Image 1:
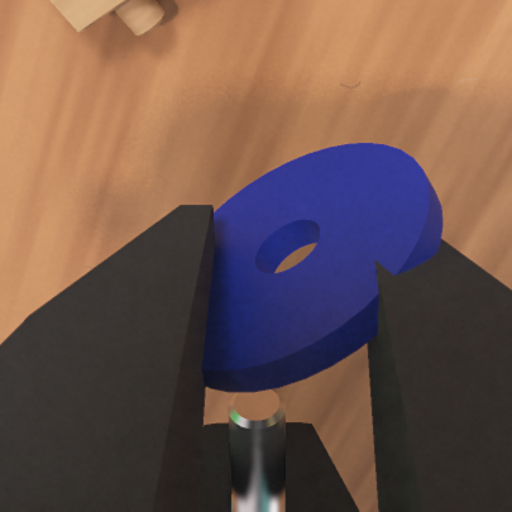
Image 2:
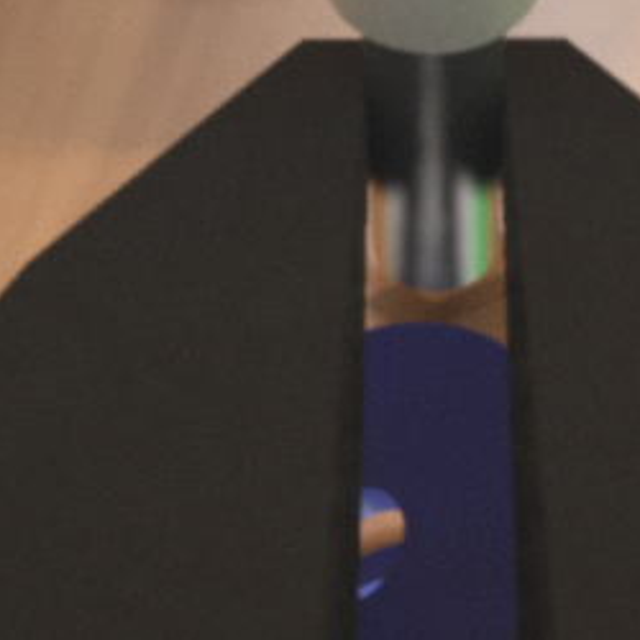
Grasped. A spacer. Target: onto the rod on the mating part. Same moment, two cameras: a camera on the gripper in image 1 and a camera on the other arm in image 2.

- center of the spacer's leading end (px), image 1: [303, 269]
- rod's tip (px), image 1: [256, 403]
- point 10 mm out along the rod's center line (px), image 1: [255, 357]
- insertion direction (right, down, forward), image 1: [-0.02, 0.84, 0.54]
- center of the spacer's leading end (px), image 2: [351, 544]
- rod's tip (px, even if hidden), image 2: [435, 246]
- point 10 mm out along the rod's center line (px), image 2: [435, 321]
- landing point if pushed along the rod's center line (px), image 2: [335, 323]
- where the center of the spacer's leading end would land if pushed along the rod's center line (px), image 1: [301, 434]
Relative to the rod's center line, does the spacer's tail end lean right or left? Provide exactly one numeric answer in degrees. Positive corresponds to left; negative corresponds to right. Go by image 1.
29
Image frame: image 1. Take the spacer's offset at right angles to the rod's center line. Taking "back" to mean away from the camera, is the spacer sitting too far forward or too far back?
too far forward
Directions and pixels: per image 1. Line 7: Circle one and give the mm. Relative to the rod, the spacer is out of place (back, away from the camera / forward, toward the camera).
Forward, toward the camera, 6.7 mm
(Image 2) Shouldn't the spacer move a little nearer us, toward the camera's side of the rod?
No
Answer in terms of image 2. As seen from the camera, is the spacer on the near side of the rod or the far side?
near
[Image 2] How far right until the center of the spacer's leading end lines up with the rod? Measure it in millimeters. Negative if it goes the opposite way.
7.5
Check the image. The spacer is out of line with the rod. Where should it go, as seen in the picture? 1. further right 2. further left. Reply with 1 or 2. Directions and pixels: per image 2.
1
